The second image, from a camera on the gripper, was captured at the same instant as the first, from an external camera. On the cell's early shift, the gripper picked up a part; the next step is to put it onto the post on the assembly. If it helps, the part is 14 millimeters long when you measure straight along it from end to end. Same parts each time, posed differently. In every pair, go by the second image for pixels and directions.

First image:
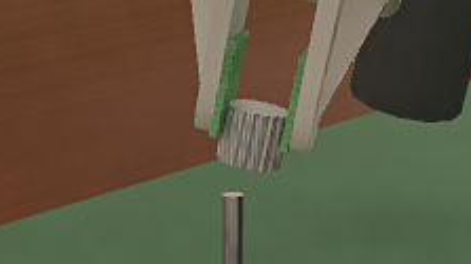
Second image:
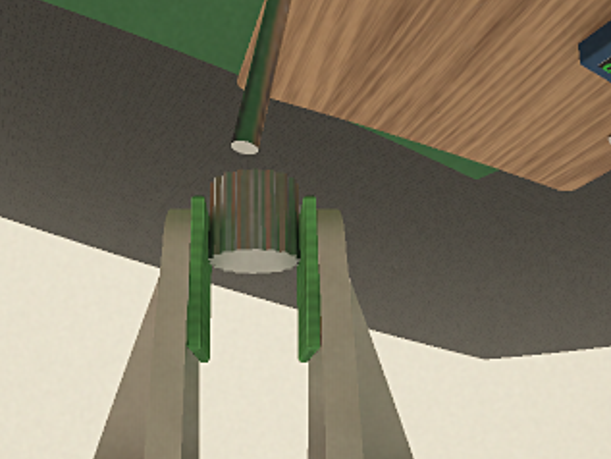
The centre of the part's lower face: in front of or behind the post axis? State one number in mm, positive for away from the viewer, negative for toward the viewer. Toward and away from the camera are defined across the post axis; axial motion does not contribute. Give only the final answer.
-2
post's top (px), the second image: [244, 147]
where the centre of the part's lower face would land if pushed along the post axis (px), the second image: [262, 147]

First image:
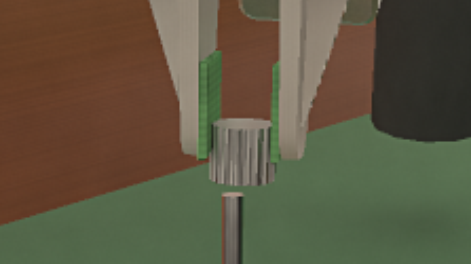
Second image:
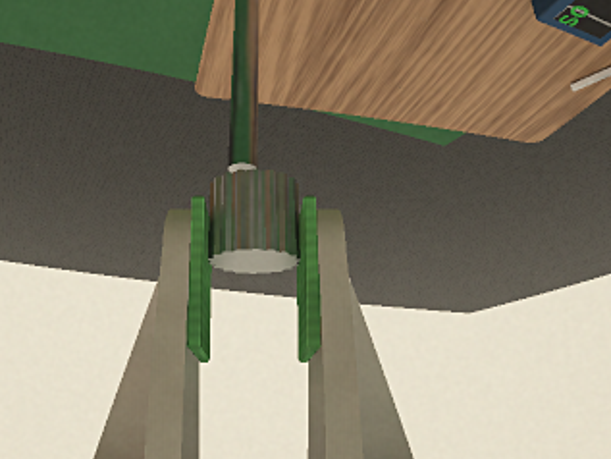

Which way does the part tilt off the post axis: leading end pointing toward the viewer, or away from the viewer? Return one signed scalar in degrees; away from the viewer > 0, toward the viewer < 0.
+1

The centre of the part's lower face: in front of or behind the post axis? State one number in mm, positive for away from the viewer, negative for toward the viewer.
-1
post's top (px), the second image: [242, 169]
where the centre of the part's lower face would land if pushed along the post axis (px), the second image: [254, 167]

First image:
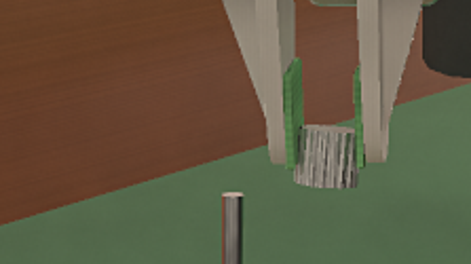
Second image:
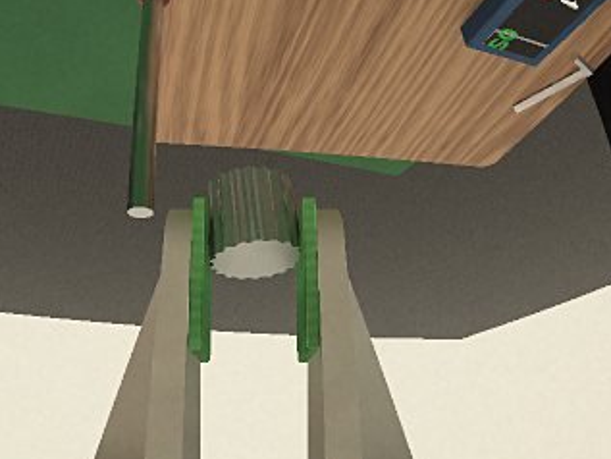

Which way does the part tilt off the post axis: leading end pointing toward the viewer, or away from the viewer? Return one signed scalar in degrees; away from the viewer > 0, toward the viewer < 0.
+6

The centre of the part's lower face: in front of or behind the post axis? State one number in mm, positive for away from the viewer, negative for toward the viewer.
-13
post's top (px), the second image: [140, 212]
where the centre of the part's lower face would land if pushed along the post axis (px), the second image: [248, 185]

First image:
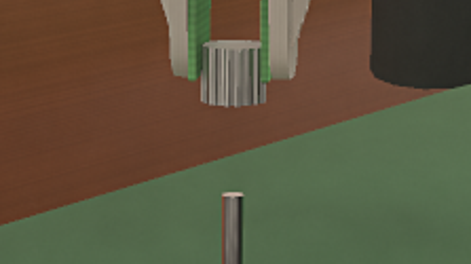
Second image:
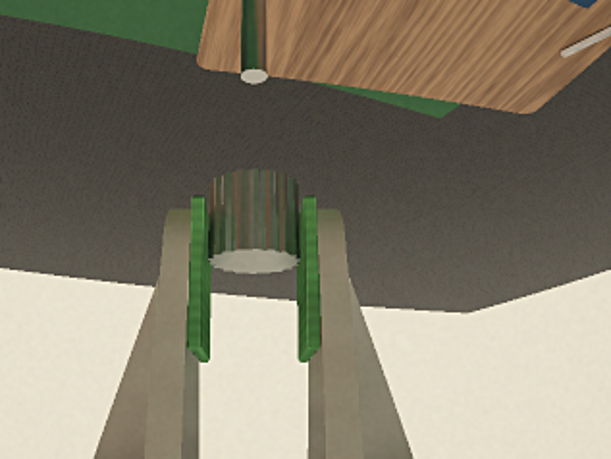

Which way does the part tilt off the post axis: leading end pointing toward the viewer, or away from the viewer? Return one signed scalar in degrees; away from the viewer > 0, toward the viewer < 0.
0

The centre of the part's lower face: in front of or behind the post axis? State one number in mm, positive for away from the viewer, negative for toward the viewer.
0
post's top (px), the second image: [254, 76]
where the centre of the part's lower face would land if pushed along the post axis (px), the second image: [254, 76]

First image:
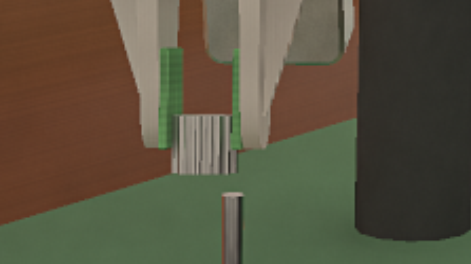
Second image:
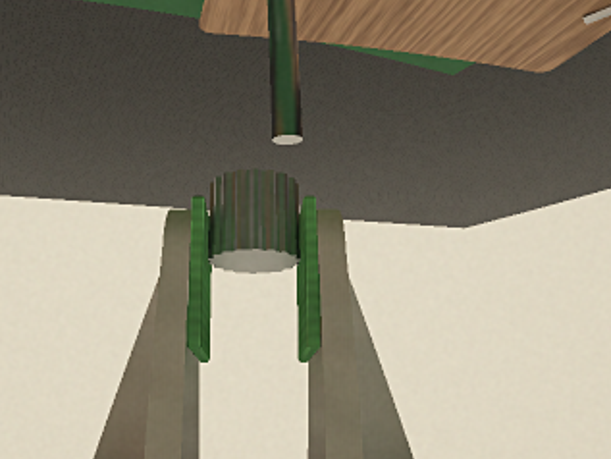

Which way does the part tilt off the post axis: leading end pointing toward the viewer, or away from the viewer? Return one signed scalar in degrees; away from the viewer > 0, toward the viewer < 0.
+9

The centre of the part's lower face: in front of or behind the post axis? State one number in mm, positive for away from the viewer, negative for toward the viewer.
+6
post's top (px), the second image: [287, 139]
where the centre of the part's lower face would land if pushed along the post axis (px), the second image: [253, 151]
